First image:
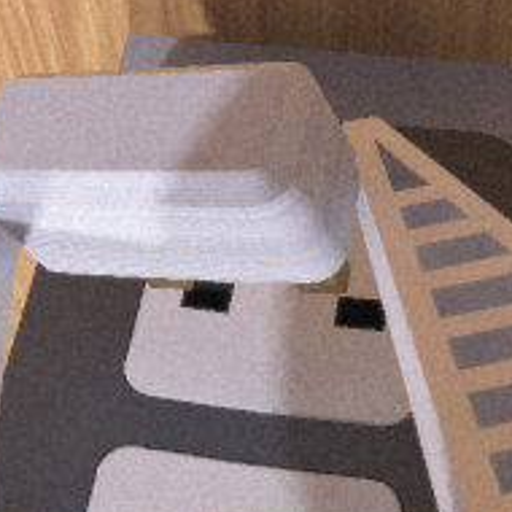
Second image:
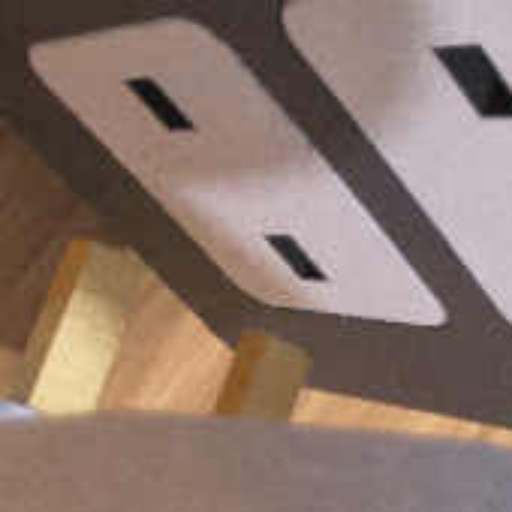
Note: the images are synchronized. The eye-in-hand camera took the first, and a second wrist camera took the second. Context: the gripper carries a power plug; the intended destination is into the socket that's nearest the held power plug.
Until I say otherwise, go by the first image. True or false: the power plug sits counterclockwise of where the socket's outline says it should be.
False.
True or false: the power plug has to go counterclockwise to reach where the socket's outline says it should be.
True.
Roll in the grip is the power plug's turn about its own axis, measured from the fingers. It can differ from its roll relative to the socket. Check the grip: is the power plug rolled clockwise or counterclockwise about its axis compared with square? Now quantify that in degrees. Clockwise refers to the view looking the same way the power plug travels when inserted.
20 deg clockwise
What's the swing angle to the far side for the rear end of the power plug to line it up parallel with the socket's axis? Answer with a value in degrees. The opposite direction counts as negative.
-6
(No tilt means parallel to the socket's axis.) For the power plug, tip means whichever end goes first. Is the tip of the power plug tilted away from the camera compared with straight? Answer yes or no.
no
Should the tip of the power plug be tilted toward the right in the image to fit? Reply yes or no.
no
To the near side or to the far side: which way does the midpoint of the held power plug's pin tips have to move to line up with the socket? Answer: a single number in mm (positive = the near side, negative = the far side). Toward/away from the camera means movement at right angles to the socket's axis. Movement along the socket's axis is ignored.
0
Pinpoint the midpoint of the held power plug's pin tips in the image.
(249, 280)
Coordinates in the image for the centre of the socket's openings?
(283, 305)
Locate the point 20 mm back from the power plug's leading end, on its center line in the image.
(191, 209)
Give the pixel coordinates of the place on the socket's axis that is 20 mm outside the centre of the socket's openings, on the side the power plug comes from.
(274, 244)
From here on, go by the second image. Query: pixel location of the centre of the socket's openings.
(231, 184)
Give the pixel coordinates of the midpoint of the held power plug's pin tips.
(200, 297)
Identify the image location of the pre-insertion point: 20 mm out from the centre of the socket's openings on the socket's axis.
(113, 345)
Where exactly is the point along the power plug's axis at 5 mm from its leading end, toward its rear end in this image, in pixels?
(180, 346)
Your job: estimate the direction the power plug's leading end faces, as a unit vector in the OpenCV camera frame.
[0.37, -0.93, 0.02]
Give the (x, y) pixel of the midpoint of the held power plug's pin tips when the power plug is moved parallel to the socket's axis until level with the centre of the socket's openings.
(263, 209)
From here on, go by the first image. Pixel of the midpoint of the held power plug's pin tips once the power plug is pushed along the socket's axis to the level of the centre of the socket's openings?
(255, 311)
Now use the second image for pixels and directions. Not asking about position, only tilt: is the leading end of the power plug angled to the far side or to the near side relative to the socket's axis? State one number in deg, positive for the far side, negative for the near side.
-8
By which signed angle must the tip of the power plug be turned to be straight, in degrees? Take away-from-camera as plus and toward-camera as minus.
+8°
